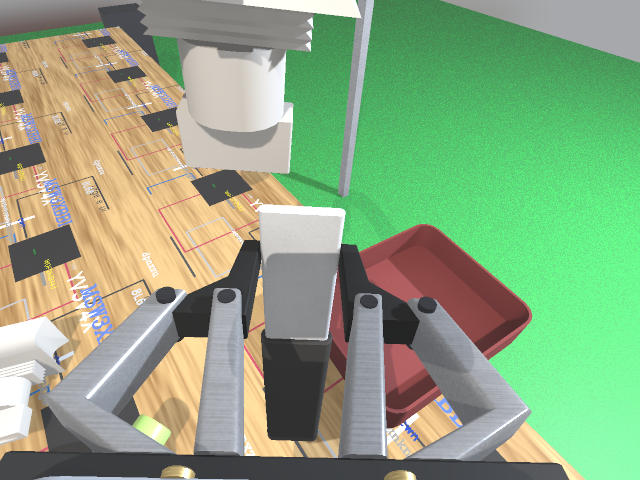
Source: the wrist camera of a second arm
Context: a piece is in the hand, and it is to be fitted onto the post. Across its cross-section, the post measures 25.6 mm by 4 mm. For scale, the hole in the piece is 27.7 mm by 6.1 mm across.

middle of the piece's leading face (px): [240, 160]
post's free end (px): [302, 210]
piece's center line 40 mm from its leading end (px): [233, 31]
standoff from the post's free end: 2 mm
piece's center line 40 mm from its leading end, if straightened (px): [228, 25]
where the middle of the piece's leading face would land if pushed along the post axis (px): [240, 164]
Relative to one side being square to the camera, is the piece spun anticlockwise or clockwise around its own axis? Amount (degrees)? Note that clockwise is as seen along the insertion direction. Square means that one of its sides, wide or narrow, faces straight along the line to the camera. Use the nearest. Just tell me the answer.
clockwise, 8 degrees
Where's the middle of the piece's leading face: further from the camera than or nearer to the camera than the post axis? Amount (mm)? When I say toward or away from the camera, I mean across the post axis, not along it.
further, 27 mm
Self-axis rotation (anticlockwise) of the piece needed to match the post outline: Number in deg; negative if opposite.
-3
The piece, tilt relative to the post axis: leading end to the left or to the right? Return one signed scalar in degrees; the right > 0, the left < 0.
-2
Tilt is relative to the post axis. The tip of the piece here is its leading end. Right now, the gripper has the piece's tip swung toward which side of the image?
Left
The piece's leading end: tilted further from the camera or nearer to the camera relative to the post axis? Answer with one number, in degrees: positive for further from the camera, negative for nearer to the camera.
7
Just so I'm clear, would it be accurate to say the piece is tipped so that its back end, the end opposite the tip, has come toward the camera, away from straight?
Yes
